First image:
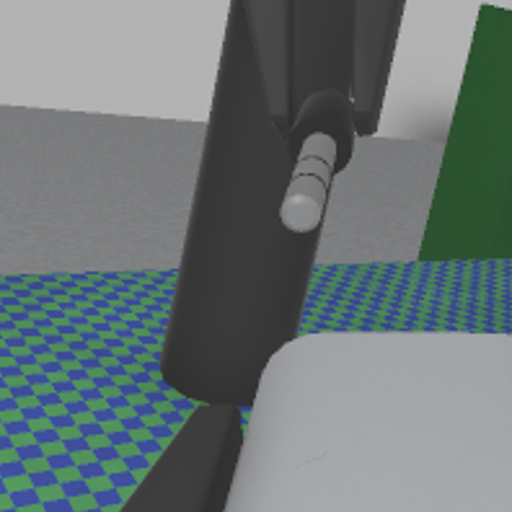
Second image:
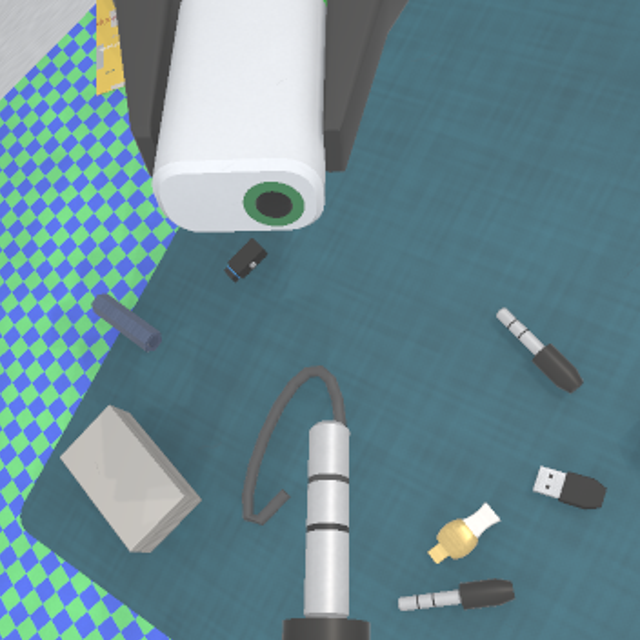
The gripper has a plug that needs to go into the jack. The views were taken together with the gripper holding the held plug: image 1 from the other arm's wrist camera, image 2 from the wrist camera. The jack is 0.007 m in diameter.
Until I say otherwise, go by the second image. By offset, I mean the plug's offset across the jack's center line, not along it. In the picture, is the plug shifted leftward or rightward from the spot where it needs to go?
It's shifted rightward.
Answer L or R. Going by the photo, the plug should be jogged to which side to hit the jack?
L
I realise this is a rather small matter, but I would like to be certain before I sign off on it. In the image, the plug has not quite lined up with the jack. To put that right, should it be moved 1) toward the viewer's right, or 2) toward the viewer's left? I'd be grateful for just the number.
2
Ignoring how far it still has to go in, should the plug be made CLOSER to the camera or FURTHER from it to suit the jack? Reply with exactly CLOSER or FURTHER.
FURTHER
